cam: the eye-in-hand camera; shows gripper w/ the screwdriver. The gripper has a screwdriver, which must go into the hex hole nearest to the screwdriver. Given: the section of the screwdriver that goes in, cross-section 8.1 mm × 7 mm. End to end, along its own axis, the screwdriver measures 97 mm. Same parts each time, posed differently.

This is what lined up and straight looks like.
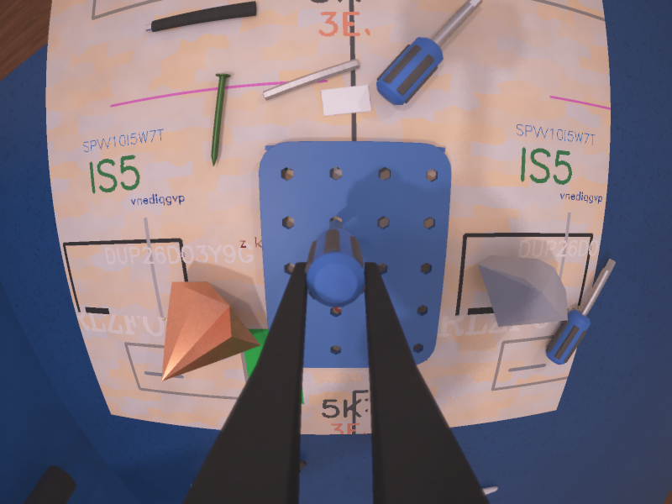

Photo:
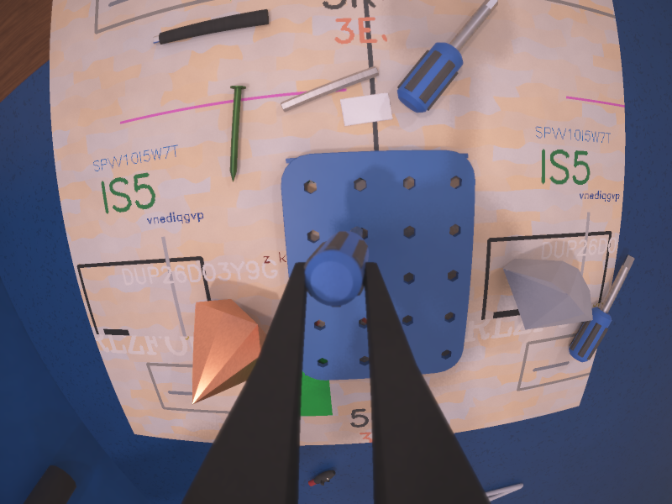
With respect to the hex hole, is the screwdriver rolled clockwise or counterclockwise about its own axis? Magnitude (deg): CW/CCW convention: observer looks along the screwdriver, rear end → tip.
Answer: 5° clockwise

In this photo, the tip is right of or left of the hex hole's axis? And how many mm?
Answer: 3.2 mm left

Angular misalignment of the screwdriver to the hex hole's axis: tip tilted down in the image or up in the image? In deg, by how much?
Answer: 3° down

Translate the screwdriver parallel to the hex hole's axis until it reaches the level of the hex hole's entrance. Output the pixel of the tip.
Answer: (356,231)

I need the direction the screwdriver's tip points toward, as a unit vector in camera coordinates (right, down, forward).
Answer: [0.15, -0.23, 0.96]

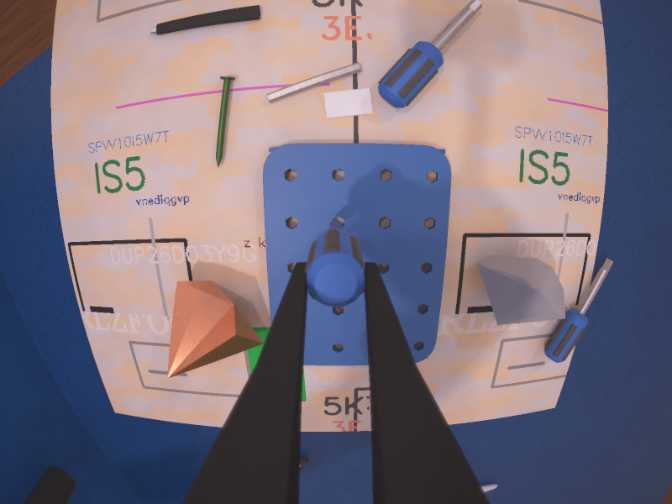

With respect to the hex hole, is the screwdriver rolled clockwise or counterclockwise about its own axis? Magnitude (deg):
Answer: 0°

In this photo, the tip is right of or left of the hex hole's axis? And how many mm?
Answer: 1.6 mm left

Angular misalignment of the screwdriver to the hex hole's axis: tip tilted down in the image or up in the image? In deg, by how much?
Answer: 0°

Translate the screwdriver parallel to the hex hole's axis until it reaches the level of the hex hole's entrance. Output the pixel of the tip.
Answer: (335,220)

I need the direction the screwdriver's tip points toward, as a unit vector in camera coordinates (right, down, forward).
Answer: [0.00, -0.29, 0.96]

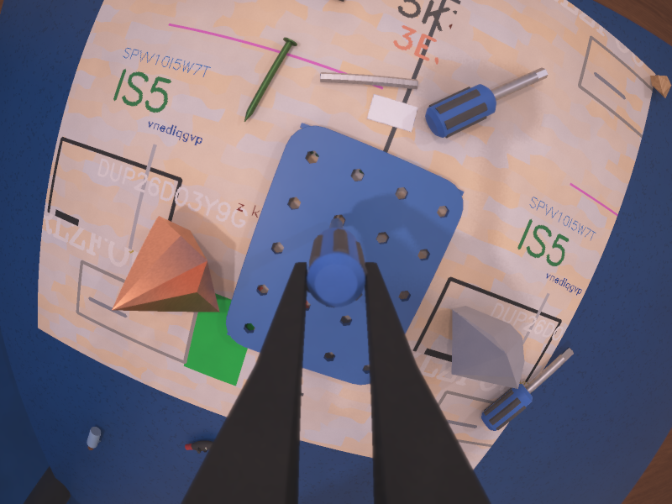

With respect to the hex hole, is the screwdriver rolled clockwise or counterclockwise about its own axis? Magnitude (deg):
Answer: 4° counterclockwise

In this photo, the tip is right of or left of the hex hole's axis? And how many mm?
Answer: 1.8 mm left

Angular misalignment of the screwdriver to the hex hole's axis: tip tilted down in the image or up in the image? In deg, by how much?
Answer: 3° up

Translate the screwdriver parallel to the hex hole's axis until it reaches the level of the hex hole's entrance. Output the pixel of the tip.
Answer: (336,221)

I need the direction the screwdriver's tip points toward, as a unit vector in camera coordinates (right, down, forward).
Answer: [0.00, -0.29, 0.96]

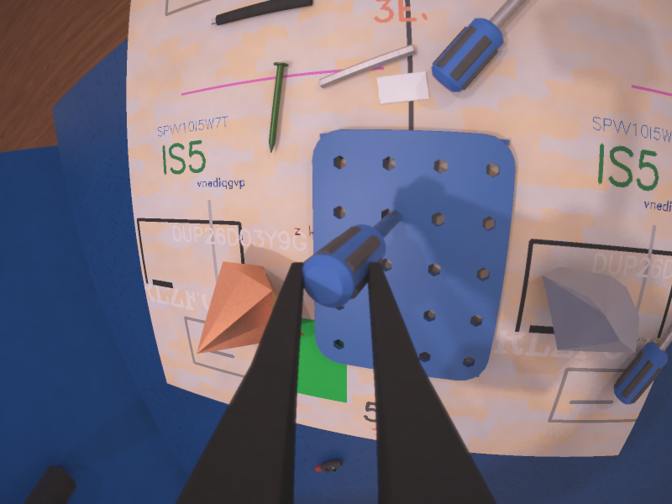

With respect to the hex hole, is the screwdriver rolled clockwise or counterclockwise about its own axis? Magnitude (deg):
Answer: 0°

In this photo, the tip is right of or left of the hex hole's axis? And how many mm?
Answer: 4.8 mm right

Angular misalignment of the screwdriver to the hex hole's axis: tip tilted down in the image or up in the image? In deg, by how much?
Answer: 5° up

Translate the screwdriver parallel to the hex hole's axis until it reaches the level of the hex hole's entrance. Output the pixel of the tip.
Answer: (395,216)

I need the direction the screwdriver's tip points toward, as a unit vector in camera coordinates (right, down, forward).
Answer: [0.41, -0.34, 0.85]

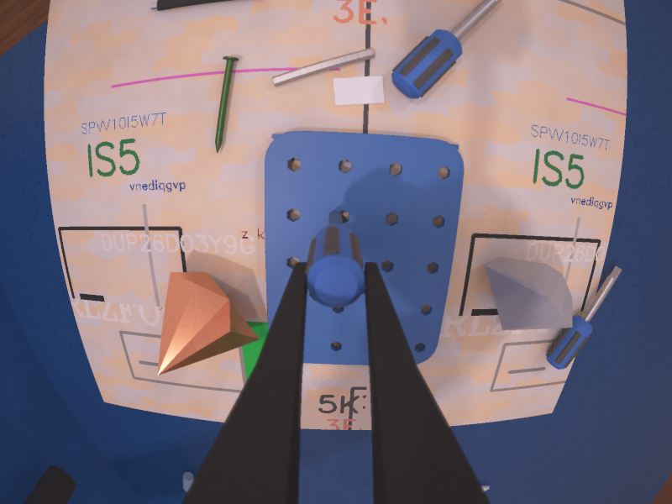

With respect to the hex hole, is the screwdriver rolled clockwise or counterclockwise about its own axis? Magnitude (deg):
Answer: 4° counterclockwise

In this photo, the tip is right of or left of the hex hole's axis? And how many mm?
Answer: 4.5 mm left

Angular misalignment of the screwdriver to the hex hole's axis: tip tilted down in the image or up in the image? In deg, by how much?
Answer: 2° up

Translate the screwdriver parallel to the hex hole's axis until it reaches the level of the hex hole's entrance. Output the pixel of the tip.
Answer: (335,215)

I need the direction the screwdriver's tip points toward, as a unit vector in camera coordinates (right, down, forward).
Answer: [0.00, -0.35, 0.94]

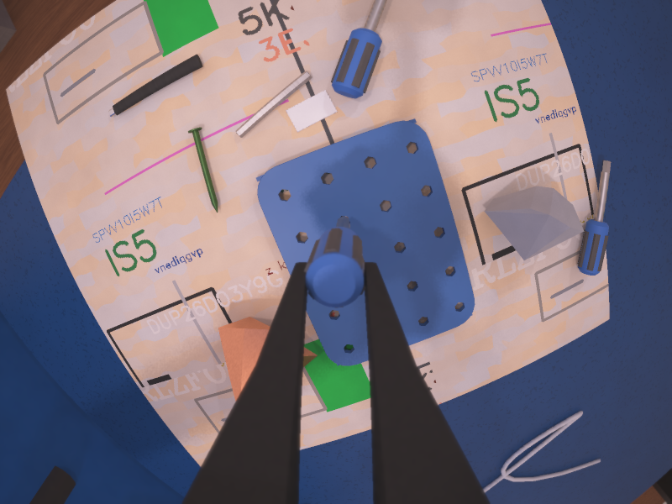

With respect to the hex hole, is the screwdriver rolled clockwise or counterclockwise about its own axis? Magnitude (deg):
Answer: 20° clockwise

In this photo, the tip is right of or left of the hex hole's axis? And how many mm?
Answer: 1.4 mm left

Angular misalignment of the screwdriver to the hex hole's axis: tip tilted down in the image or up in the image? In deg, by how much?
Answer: 2° up

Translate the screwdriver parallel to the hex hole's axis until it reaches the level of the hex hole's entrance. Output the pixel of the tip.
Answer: (341,215)

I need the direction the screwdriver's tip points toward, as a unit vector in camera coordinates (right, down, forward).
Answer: [0.06, -0.31, 0.95]

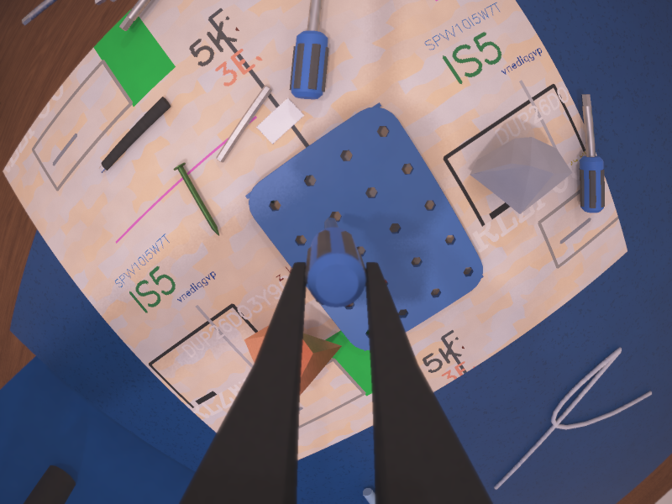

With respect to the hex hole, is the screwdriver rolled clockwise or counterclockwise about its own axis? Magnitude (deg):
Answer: 16° clockwise

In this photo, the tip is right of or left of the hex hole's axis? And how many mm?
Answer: 3.6 mm left

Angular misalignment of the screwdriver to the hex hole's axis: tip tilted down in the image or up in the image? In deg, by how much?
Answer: 0°

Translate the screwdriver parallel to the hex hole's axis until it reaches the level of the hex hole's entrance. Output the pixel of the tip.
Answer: (330,212)

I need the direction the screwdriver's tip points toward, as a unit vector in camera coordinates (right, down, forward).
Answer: [-0.04, -0.30, 0.95]
